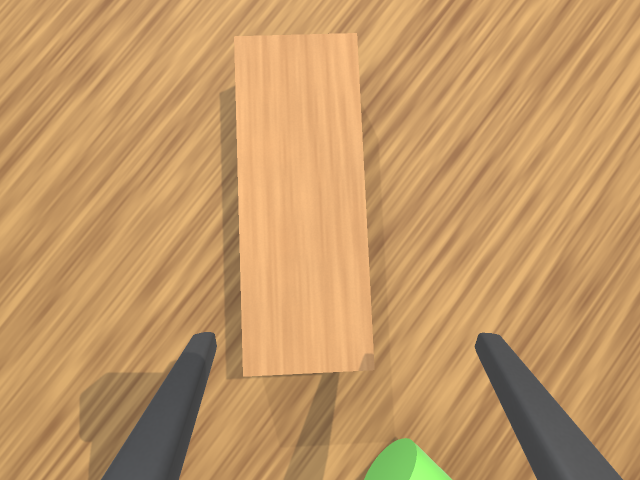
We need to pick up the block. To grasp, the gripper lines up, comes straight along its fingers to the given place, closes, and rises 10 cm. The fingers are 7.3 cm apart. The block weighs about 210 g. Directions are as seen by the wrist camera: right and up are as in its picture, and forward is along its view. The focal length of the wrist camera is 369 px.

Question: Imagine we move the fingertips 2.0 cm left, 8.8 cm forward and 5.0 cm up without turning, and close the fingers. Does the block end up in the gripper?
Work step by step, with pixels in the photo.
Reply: Open fingertips: (226, 197) and (366, 198)
Their height above the table: 1.5 cm
Way in: clear.
The fingers overlap it by 3.2 cm from their tips.
Width at the pads: 5.7 cm
Once gripped, the pads press on it head-on.
Weight: about 210 g
Center of mass: (303, 205)
The pads can hold that.
Answer: Yes
